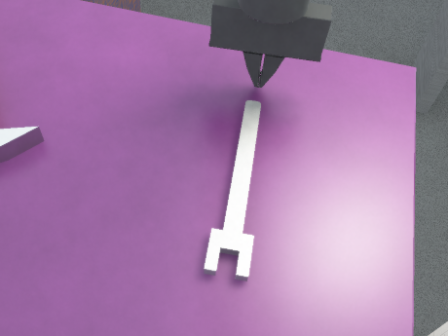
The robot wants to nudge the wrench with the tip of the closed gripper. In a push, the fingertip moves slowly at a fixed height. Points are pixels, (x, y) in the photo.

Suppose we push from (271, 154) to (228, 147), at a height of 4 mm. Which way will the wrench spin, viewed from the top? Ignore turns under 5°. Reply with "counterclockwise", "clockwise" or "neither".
counterclockwise
